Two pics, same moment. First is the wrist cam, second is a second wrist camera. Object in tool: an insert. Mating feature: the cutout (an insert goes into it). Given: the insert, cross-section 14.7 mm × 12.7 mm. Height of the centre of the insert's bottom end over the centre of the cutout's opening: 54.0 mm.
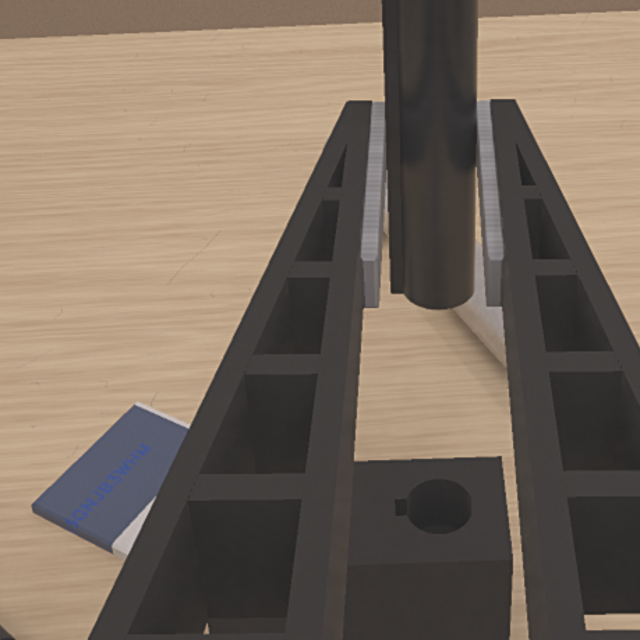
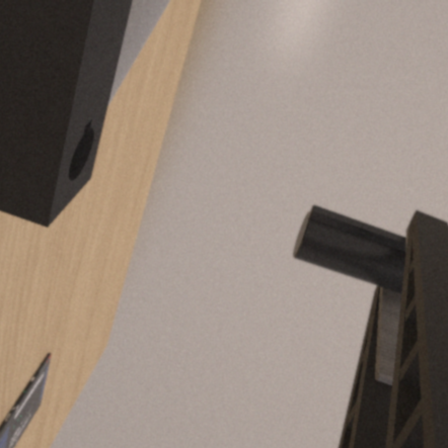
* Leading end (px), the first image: (438, 289)
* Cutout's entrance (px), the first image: (439, 505)
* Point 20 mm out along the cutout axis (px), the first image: (438, 433)
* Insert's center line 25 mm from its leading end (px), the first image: (437, 165)
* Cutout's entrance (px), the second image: (81, 154)
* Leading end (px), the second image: (300, 234)
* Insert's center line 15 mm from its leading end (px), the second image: (356, 253)
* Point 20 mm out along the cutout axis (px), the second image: (166, 186)
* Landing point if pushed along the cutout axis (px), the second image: (83, 152)
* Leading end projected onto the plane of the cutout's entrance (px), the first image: (439, 500)
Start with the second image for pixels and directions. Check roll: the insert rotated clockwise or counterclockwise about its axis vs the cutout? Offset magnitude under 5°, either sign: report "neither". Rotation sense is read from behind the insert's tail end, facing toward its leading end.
neither
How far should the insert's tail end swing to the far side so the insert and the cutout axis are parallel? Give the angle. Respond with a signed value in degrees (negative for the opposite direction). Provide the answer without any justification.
-3
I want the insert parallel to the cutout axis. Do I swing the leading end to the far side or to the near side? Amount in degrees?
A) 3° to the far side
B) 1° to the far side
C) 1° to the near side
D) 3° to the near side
A
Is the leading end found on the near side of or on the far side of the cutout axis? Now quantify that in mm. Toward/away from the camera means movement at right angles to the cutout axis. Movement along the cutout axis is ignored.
1.2 mm to the far side
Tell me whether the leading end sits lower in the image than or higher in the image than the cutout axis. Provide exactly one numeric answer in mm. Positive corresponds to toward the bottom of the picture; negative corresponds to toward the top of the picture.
-0.6
